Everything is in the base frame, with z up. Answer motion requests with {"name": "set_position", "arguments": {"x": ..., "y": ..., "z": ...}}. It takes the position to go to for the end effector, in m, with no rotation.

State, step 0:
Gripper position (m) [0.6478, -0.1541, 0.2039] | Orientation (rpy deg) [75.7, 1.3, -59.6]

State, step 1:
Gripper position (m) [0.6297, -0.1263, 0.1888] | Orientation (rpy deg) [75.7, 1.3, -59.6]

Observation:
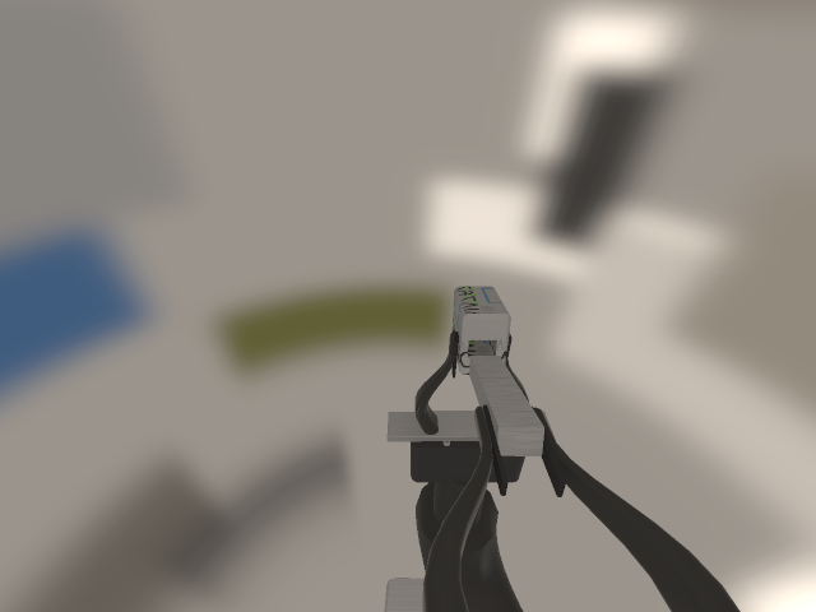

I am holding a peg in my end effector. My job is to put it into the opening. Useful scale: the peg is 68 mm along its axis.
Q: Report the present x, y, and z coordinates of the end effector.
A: [0.6297, -0.1263, 0.1888]
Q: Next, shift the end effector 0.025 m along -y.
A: {"name": "set_position", "arguments": {"x": 0.6297, "y": -0.1513, "z": 0.1888}}
